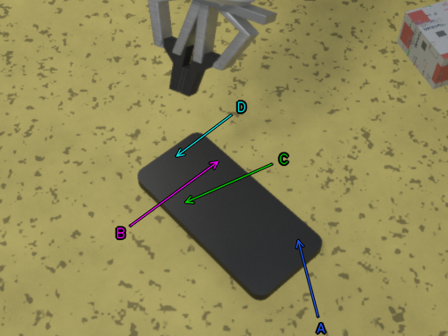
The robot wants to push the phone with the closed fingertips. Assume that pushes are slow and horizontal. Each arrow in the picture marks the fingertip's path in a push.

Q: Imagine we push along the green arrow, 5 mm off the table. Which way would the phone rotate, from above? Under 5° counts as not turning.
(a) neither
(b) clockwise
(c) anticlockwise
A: c
